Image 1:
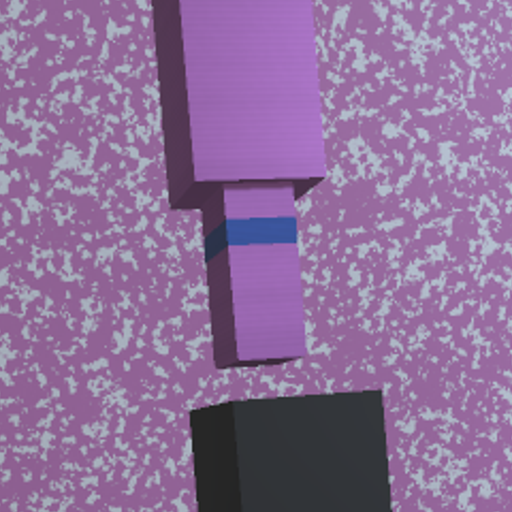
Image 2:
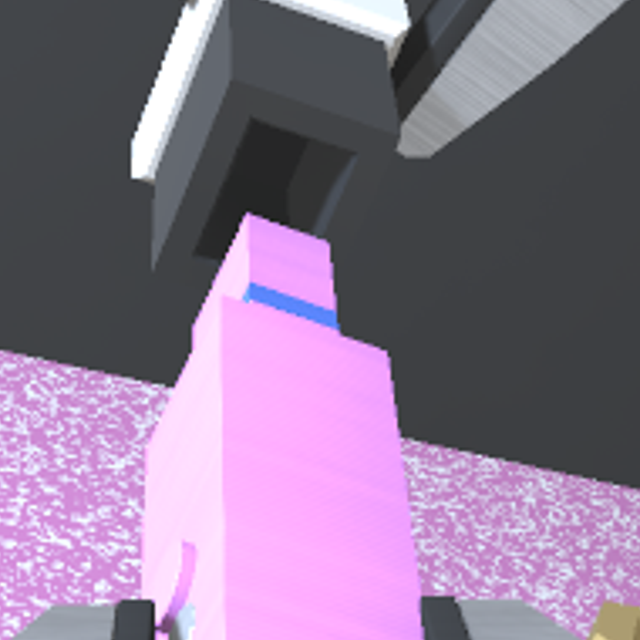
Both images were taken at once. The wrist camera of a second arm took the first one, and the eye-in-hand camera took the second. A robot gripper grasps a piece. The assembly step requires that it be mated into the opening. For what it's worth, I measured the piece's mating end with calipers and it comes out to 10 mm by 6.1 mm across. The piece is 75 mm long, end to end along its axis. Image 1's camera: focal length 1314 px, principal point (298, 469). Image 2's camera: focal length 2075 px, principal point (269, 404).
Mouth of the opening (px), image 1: (280, 400)
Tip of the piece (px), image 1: (259, 363)
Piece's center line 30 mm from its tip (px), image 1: (230, 25)
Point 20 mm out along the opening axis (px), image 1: (260, 168)
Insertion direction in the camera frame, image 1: [0.08, 1.00, 0.02]
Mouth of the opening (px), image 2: (274, 206)
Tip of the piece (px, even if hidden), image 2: (260, 282)
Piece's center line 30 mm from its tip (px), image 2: (272, 543)
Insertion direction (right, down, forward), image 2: [-0.03, -0.56, 0.83]
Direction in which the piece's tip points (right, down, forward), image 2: [-0.03, -0.56, 0.83]
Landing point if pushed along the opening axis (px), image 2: (258, 256)
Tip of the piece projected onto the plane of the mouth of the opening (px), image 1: (262, 403)
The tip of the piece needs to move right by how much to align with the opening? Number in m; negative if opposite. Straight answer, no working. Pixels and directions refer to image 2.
0.0013
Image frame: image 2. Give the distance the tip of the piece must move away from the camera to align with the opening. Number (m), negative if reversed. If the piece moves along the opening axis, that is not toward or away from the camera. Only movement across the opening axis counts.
-0.0040
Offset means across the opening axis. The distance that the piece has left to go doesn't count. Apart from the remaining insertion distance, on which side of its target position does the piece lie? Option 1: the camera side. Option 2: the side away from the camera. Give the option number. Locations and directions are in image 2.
2
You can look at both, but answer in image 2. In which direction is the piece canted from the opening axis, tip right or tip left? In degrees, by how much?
0°
